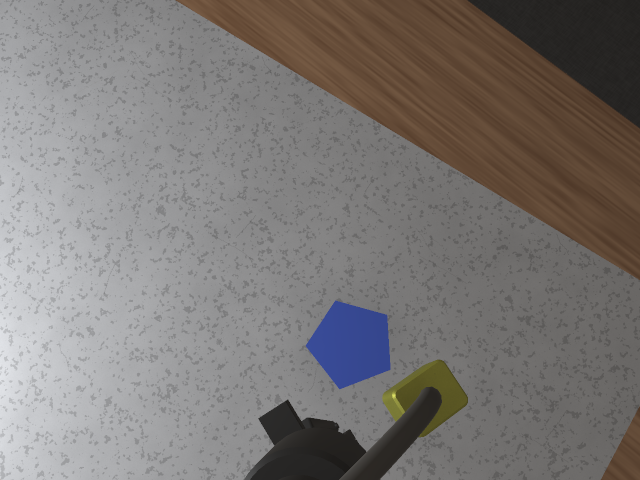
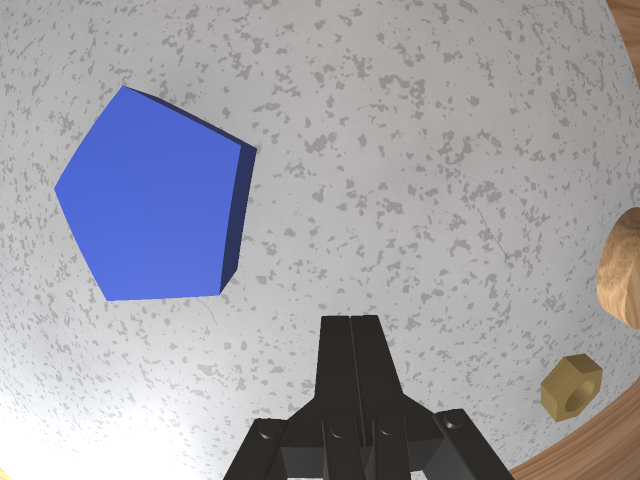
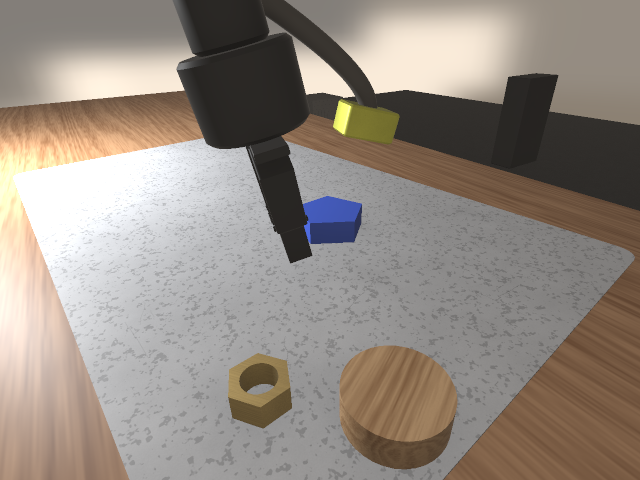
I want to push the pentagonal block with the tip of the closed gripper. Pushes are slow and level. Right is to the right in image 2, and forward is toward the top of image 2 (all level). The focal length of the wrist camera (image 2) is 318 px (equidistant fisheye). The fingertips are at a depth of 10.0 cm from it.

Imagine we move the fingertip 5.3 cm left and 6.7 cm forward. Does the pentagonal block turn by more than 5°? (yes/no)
yes
